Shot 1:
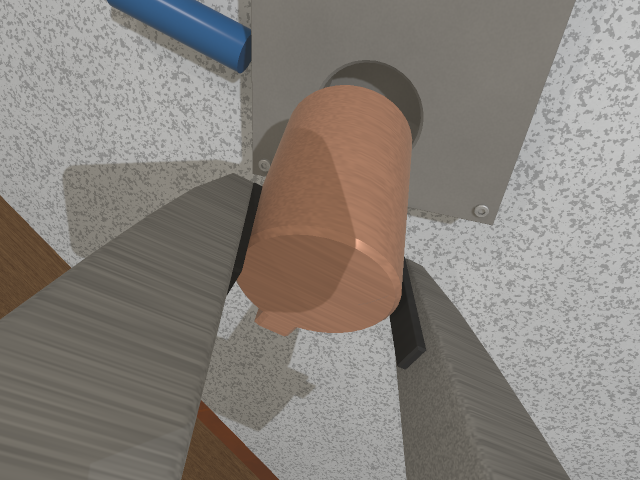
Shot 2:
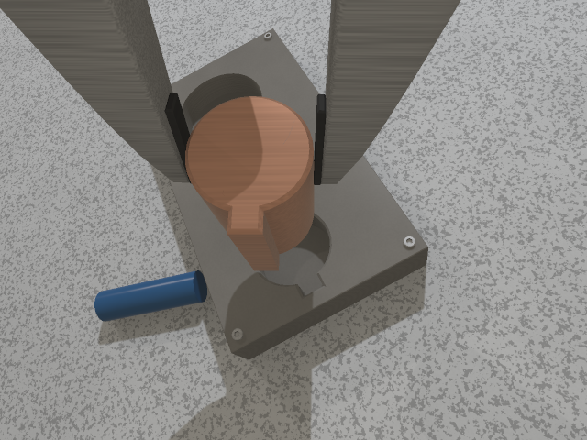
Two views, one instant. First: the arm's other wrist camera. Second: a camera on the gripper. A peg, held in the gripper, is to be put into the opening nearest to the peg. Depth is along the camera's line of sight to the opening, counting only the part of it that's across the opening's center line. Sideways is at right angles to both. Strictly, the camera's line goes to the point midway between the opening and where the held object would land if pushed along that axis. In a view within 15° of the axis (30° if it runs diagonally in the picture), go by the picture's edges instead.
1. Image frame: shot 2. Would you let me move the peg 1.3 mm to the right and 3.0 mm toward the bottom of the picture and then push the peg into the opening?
Not yet. Tilt the peg's back end 11° to the left and 8° toward the top of the picture, pivoting on its leading end. Roll it 27° anticlockwise, as seen from its back end. Then make that move, and guide it straight in.
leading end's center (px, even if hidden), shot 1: [348, 141]
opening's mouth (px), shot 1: [366, 118]
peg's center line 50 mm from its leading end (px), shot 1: [316, 279]
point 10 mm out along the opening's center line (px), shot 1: [360, 129]
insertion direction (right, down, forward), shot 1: [0.28, -0.55, 0.79]
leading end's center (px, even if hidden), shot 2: [268, 212]
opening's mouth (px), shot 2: [290, 245]
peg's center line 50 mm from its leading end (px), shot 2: [249, 154]
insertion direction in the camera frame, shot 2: [0.25, 0.43, 0.87]
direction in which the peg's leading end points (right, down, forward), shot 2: [0.05, 0.30, 0.95]
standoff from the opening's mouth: 28.4 mm
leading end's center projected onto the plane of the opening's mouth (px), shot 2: [287, 240]
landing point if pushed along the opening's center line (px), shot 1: [368, 109]
